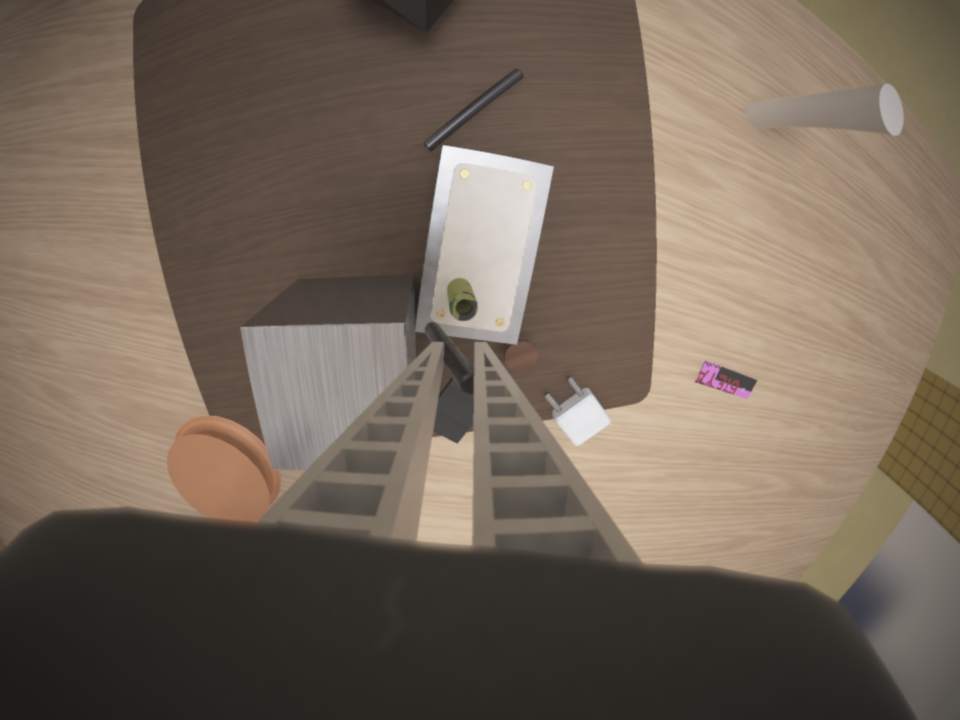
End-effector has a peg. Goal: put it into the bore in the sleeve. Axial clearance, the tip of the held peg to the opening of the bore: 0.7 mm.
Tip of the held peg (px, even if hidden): (432, 329)
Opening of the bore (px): (463, 307)
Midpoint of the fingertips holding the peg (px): (459, 351)
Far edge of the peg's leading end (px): (433, 335)
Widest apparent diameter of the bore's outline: 17 px
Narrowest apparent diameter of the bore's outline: 16 px
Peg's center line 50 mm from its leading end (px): (456, 363)
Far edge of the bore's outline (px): (464, 315)
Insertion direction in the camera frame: [-0.10, -0.38, 0.92]
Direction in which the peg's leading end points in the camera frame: [-0.26, -0.28, 0.92]
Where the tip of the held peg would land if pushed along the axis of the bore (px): (432, 328)
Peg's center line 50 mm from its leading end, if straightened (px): (432, 377)
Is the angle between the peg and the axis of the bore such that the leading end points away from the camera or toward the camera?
Away
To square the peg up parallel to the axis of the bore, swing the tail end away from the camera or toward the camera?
Away
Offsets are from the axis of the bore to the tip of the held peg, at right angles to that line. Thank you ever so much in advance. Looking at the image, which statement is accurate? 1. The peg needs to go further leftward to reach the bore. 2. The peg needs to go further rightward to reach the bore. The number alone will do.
2
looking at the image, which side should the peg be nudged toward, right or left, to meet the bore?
right
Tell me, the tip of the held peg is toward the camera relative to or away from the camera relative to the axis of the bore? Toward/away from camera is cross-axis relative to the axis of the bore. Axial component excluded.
Away
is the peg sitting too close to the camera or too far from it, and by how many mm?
too far from the camera, 8 mm
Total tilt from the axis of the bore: 11°
